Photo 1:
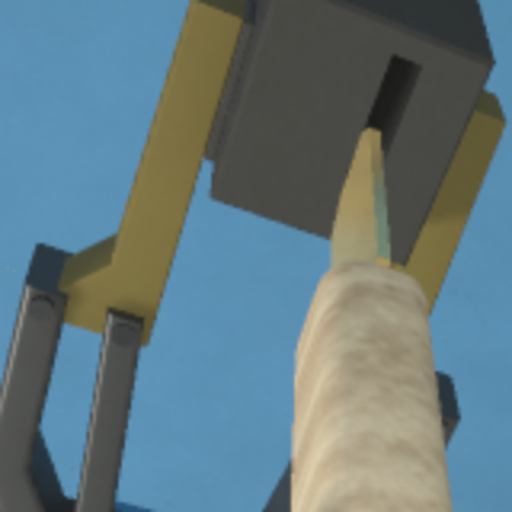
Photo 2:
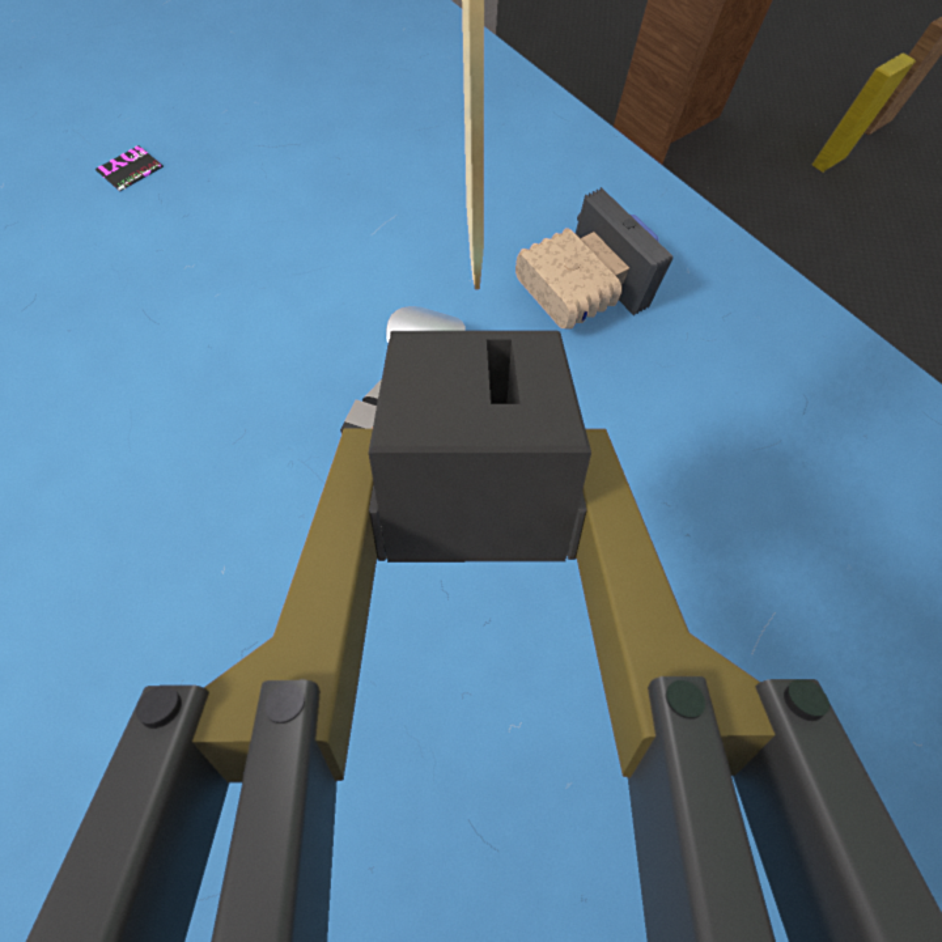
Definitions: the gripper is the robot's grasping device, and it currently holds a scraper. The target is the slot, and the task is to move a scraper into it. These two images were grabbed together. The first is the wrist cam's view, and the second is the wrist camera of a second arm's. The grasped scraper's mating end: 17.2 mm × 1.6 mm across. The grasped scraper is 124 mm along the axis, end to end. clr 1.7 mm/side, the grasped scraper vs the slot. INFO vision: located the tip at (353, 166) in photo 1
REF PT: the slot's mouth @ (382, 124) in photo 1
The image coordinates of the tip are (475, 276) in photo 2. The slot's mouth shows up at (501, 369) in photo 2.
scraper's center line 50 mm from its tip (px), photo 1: (360, 333)
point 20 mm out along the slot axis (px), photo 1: (388, 181)
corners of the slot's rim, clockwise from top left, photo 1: (392, 53), (423, 65), (373, 189), (344, 178)
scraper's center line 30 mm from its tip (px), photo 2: (472, 27)
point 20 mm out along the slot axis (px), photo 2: (508, 261)
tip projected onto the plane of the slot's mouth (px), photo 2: (473, 371)
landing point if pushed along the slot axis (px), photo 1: (350, 115)
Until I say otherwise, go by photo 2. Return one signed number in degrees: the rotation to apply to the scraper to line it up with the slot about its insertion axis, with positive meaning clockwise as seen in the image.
2
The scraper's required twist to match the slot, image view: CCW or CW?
CW
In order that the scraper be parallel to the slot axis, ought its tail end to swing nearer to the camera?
yes
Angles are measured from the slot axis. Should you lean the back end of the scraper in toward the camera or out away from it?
toward
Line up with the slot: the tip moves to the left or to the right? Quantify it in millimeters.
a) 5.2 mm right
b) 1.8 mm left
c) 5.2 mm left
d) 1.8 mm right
a
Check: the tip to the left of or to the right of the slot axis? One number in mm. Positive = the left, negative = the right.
5.2
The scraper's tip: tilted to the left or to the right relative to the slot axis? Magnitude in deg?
right, 2°
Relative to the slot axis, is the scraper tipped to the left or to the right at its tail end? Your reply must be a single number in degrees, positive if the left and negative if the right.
2
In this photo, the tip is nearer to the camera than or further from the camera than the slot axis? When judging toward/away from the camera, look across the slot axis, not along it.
nearer
